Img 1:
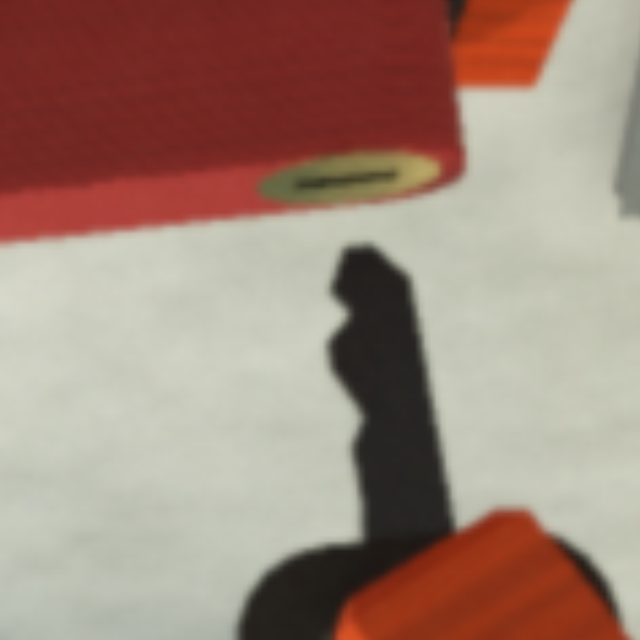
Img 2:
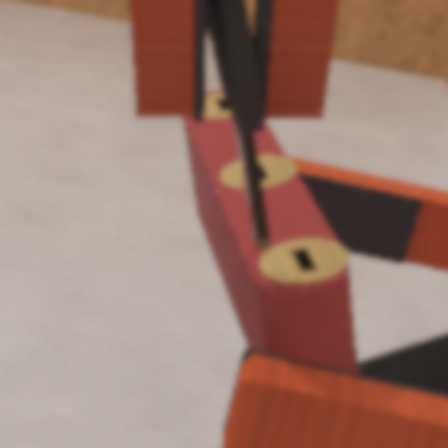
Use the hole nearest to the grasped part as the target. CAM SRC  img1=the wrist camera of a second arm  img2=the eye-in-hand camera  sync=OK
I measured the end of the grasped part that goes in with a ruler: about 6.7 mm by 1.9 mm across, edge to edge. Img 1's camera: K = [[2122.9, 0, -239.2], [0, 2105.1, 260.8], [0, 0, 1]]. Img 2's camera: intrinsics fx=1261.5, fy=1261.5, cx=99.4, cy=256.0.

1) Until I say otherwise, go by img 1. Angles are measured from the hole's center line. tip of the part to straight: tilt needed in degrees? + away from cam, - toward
+2°
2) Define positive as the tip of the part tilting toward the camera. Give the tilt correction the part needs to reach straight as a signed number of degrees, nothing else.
-2
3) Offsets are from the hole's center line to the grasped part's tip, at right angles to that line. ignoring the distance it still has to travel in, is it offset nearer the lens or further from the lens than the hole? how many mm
further from the lens, 5.7 mm
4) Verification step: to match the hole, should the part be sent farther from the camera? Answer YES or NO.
NO
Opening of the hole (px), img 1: [347, 179]
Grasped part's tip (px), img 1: [356, 247]
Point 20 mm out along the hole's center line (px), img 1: [379, 455]
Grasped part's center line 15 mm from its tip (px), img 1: [391, 448]
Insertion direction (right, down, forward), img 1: [-0.04, -0.97, 0.25]
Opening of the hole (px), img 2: [304, 260]
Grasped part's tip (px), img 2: [262, 245]
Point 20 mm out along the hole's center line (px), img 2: [289, 132]
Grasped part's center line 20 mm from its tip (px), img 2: [242, 119]
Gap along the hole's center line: 3.7 mm
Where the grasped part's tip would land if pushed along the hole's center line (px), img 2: [265, 268]
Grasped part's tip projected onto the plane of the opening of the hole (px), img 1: [350, 199]
